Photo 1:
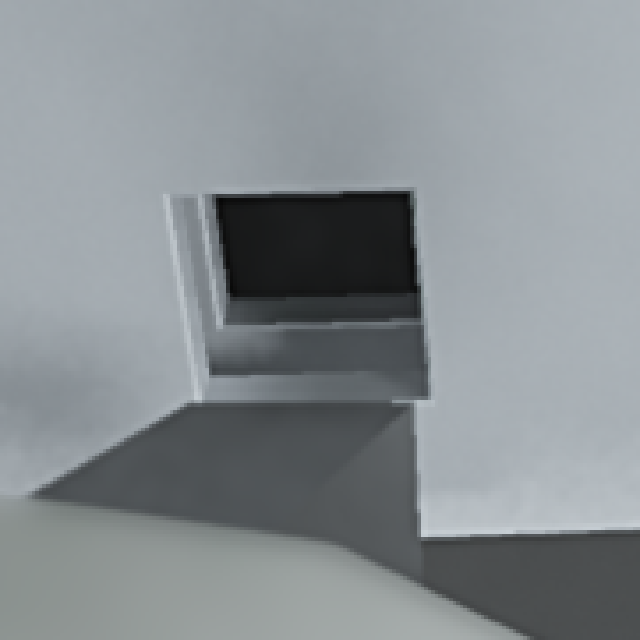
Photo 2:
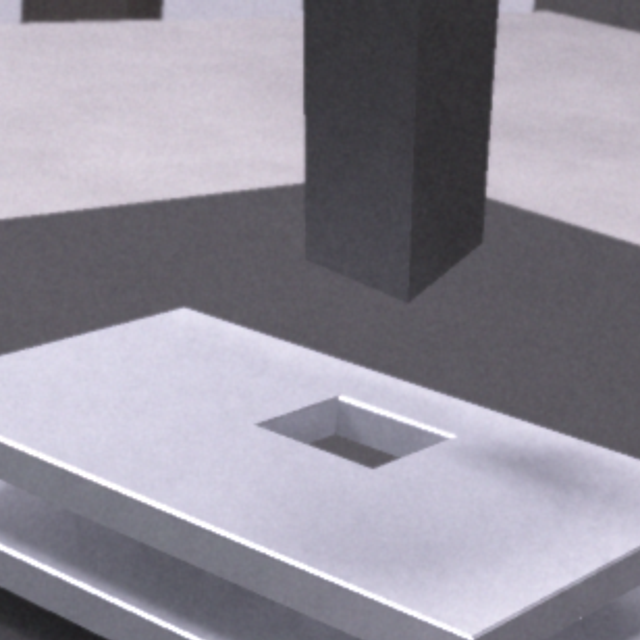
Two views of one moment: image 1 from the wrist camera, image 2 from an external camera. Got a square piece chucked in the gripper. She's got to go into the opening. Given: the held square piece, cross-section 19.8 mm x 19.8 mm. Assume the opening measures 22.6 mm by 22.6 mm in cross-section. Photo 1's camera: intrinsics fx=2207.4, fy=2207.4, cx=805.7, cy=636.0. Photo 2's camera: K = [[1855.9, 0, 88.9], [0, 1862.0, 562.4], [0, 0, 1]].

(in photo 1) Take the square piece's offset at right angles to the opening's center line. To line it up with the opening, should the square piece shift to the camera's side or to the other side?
the camera's side
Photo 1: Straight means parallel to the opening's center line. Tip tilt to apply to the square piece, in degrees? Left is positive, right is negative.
+11°
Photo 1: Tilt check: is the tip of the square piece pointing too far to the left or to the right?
right
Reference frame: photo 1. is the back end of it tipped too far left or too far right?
left
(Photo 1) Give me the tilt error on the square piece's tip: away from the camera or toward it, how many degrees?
Away from the camera, 18°
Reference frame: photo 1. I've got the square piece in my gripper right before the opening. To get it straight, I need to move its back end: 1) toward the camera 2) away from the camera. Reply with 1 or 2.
2
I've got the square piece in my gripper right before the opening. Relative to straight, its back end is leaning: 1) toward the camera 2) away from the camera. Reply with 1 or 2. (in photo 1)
1
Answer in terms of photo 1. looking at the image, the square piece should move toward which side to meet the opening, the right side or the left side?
the left side
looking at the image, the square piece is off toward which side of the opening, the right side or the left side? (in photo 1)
the right side
